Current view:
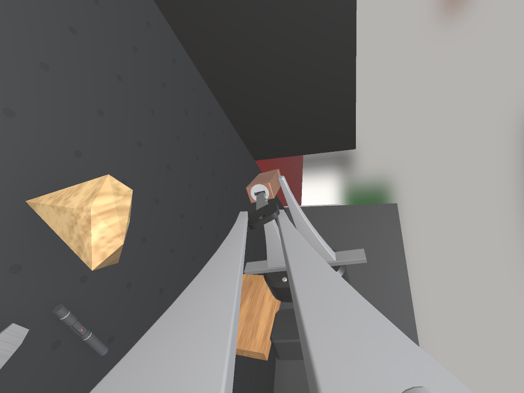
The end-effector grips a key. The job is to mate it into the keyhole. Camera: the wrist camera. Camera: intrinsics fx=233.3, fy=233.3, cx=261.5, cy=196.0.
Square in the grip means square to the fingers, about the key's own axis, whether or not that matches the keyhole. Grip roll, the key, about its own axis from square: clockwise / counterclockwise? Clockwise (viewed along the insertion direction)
counterclockwise
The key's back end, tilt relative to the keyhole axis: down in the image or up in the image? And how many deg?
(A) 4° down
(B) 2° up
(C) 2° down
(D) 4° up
D
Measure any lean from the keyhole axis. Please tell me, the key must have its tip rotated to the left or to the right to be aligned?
To the right.
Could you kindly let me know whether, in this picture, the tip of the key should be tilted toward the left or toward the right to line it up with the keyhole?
The tip should be tilted toward the right.
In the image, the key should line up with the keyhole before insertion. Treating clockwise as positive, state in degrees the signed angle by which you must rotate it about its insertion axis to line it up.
+11°
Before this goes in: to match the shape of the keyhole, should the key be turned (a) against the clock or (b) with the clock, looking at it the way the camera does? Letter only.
b
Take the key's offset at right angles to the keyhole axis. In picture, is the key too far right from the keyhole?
Yes
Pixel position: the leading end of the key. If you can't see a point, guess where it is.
(261,193)
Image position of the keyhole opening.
(259,193)
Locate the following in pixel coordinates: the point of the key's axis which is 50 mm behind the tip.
(263,220)
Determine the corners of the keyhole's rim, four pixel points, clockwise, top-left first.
(253,192), (264,190), (265,193), (254,195)
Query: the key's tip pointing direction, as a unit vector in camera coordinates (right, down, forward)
[-0.02, -0.30, 0.95]
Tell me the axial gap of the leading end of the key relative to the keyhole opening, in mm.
0.5 mm
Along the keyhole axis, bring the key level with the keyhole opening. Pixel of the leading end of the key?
(261,193)
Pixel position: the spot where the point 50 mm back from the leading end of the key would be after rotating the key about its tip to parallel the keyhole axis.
(239,225)
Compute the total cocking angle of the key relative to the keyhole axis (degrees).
16°
